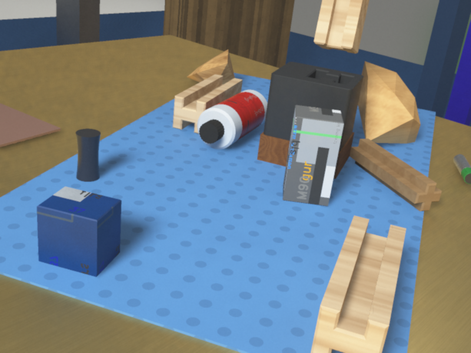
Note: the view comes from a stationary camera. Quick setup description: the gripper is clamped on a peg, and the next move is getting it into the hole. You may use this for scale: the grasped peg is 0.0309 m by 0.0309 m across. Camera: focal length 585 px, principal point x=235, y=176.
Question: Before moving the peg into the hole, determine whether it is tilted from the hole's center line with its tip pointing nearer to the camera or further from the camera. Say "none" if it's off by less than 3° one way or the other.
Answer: Nearer
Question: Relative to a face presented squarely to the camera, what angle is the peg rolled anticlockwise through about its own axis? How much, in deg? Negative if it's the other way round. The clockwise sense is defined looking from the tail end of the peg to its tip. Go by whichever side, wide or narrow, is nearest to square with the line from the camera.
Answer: -11
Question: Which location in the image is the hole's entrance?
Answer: x=330, y=76
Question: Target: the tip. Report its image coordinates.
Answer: x=335, y=48
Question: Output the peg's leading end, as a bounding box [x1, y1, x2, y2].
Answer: [315, 43, 355, 53]
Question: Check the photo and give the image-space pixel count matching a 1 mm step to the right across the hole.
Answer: 1.2
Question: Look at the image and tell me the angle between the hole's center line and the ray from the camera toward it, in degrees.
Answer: 77°
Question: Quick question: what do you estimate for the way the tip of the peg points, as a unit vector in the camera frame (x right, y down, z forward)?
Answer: [-0.19, 0.97, 0.14]
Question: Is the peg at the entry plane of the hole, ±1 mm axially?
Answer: No
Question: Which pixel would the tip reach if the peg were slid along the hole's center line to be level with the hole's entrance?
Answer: x=331, y=75
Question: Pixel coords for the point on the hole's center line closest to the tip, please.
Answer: x=335, y=49
